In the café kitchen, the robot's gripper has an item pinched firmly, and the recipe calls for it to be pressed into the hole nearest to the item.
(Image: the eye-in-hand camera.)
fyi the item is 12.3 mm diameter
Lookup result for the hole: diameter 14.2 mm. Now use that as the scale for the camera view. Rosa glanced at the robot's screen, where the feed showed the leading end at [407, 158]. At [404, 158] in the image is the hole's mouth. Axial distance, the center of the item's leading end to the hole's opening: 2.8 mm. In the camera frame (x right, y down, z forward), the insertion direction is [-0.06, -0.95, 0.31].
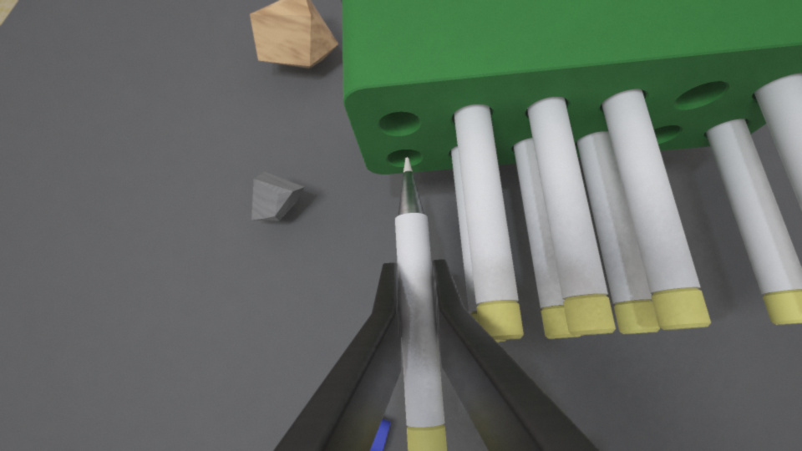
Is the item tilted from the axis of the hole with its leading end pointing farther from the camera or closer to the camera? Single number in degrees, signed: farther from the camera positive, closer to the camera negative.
0.0
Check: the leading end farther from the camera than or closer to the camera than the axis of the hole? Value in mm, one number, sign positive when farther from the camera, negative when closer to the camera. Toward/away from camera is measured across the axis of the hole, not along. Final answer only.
-5
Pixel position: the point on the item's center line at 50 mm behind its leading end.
[415, 283]
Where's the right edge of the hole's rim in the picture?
[421, 157]
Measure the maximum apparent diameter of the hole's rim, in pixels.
34 px
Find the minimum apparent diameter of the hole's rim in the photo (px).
16 px
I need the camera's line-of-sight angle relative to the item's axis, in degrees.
62.1 degrees
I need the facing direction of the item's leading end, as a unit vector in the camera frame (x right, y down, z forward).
[-0.06, -0.95, 0.31]
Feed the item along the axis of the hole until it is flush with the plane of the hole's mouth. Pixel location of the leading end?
[406, 152]
